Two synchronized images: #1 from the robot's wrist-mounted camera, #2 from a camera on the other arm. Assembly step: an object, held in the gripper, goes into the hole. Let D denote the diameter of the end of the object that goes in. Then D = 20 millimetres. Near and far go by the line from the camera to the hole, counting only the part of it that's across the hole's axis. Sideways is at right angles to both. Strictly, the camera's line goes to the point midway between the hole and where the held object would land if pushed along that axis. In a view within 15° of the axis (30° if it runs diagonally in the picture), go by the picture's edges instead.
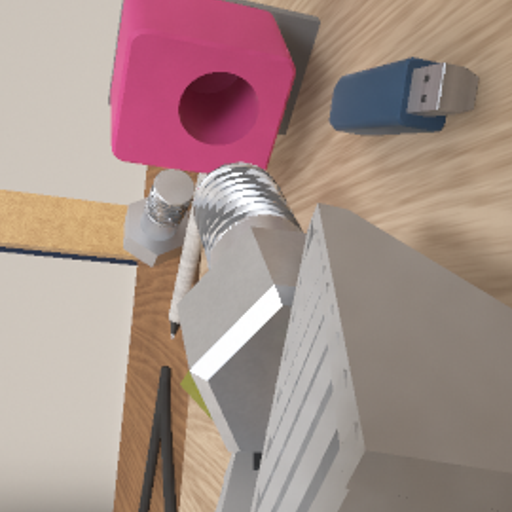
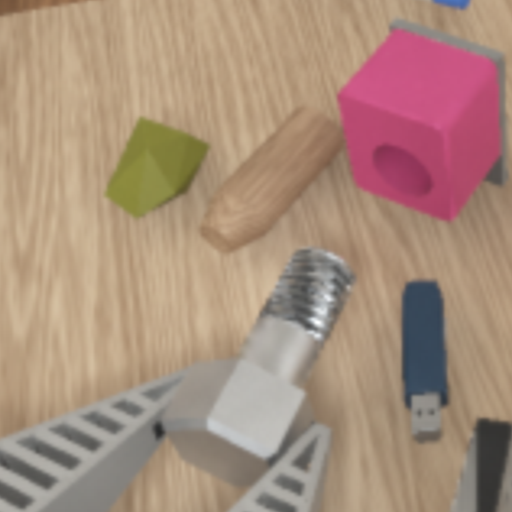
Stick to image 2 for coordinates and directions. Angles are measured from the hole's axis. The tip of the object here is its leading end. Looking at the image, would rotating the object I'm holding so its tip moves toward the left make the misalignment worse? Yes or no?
Yes
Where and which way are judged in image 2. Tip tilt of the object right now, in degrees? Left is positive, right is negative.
+8°
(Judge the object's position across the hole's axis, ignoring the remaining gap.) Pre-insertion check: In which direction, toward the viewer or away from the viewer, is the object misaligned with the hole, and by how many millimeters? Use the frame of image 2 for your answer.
Toward the viewer, 1 mm
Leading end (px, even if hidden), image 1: (237, 202)
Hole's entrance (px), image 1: (219, 109)
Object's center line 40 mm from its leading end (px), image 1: (276, 301)
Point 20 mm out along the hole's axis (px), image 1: (228, 149)
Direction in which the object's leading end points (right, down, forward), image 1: [-0.25, -0.52, 0.82]
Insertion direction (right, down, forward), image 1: [-0.19, -0.65, 0.73]
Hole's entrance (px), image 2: (402, 171)
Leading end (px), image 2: (325, 268)
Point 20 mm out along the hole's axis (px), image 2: (367, 215)
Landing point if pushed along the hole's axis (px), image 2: (401, 169)
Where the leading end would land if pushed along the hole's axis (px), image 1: (215, 109)
